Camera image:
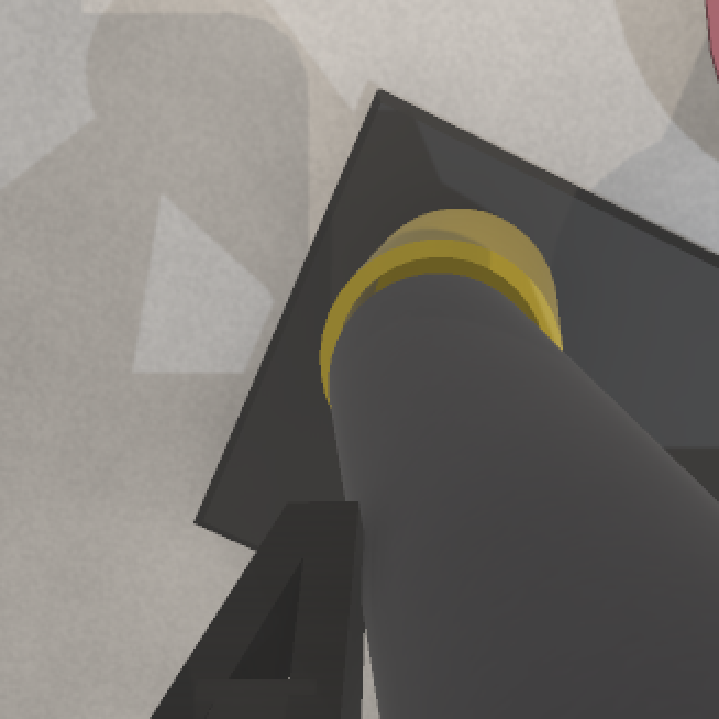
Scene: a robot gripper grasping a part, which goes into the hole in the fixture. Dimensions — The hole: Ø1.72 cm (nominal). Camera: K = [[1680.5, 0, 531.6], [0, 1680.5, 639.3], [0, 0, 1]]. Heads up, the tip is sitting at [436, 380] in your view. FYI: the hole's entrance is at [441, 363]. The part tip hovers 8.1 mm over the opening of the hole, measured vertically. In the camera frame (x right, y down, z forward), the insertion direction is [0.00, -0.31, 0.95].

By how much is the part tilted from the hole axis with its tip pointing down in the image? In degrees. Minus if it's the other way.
0

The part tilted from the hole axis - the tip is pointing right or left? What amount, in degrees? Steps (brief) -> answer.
Tip at [436, 380]
50 mm back along its center line: [525, 552]
If it were straight, that would be at [381, 550]
The difference has a component of 143.3 px right
At about 20.26 px/mm, that's 143.3 / 20.26 = 7.1 mm
Its back end leans asin(7.1 / 50) = 8° that way, so its tip points left
So: 8° left

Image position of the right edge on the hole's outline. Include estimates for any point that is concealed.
[546, 363]

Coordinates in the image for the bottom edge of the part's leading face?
[437, 460]

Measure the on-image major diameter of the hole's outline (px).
211

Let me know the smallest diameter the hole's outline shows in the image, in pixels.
206

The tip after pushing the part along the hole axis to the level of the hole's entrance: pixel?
[441, 363]
